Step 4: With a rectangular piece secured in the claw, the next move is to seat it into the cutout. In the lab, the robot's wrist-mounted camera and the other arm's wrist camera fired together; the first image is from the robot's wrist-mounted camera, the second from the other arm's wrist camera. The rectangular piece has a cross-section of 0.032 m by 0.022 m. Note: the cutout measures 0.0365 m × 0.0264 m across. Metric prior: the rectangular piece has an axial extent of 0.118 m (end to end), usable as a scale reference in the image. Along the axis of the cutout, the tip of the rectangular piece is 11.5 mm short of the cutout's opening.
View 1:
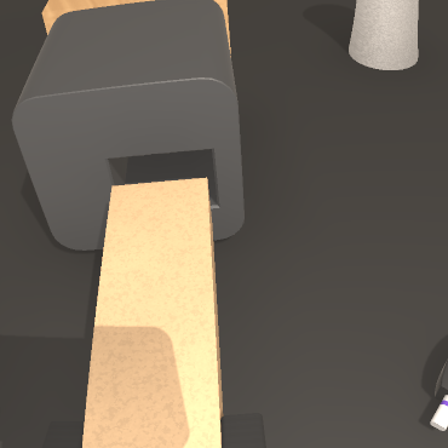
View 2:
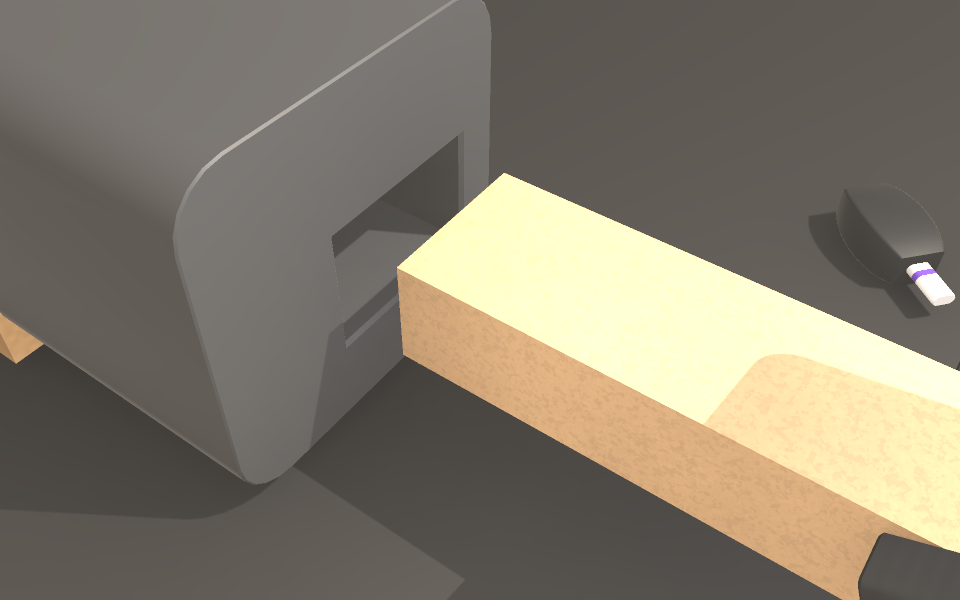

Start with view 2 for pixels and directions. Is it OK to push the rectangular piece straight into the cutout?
Yes. It's lined up and straight, so guide it straight in.
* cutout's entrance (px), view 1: (164, 184)
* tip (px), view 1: (163, 205)
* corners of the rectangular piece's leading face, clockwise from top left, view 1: (112, 186), (207, 177), (212, 224), (124, 231)
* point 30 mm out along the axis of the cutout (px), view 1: (162, 245)
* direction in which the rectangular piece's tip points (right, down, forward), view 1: [-0.02, -0.68, 0.73]
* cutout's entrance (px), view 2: (405, 238)
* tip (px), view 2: (454, 262)
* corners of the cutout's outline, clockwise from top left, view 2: (334, 238), (461, 136), (462, 239), (348, 342)
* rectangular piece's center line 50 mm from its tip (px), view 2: (698, 384)
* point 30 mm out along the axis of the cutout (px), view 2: (537, 304)
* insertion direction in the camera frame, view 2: [-0.82, -0.41, 0.40]
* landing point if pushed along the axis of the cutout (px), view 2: (405, 238)
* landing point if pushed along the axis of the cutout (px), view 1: (164, 184)
